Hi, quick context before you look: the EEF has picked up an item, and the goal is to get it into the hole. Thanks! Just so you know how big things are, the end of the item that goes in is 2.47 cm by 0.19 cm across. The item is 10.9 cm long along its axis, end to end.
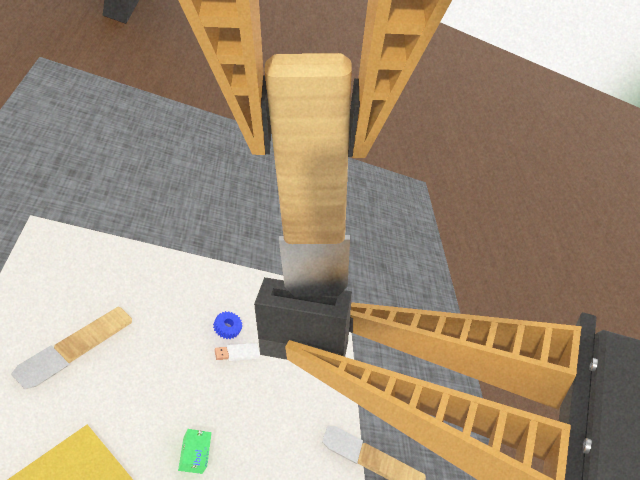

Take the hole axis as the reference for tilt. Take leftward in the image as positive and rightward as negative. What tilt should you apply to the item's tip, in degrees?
2°

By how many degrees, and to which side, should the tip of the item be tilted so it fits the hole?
2° to the left

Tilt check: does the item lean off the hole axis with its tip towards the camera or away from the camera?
away

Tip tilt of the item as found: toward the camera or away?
As found, the tip is tilted 9° away from the camera.

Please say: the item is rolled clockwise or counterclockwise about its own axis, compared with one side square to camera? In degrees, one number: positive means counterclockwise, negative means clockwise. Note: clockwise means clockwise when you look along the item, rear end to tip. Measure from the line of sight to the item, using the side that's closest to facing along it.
-2

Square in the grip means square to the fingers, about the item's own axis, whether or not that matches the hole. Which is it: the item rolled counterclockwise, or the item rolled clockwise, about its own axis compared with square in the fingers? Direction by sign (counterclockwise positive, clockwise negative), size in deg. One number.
0

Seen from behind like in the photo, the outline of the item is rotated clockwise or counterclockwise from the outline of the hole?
counterclockwise

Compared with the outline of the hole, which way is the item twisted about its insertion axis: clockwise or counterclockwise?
It's twisted counterclockwise.

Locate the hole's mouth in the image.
(303,296)

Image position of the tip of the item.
(316,295)

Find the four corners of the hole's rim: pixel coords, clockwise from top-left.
(273,288), (336,298), (335,305), (270,295)

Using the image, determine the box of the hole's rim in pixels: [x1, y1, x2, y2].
[270, 288, 336, 305]

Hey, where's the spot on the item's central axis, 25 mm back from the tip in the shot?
(315,260)

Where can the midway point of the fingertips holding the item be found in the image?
(309,142)

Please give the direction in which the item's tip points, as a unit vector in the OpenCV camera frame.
[0.01, 0.60, 0.80]

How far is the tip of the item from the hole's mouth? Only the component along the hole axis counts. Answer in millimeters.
0 mm

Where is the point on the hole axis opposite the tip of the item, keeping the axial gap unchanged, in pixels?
(303,296)

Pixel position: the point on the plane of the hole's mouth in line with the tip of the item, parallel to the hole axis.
(316,295)
